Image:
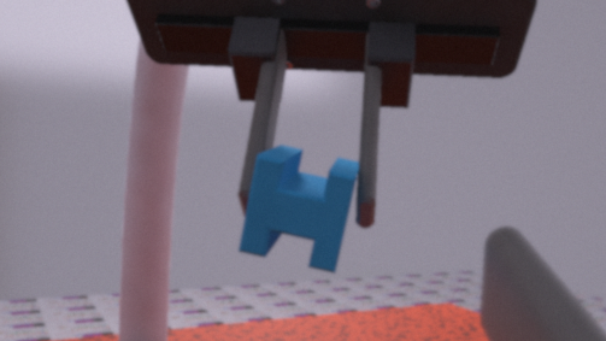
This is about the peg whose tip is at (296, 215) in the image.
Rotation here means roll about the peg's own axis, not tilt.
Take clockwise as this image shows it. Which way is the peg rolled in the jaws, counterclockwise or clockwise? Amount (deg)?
Clockwise, 9.8 deg
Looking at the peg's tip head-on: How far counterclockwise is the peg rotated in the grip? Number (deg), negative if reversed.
-9.8
